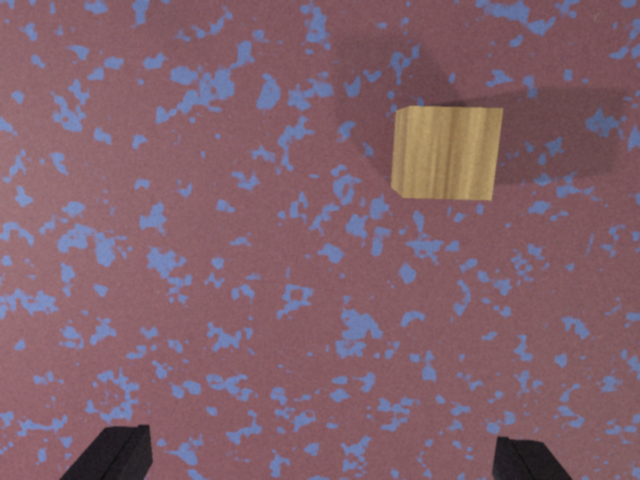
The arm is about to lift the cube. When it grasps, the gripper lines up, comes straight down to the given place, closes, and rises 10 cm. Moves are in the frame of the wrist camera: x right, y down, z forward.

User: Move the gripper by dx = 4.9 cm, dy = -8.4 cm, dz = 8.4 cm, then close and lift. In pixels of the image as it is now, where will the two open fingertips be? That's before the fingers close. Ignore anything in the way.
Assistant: (352, 142) and (529, 146)

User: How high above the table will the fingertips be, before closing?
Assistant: 0.7 cm

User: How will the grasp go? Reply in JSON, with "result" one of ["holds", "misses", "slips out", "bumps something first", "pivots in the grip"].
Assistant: {"result": "holds"}

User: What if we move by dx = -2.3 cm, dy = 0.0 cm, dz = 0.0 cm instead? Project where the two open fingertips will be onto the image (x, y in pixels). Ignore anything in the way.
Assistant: (44, 442) and (383, 454)

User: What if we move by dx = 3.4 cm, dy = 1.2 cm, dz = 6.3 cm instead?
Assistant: (315, 392) and (516, 398)
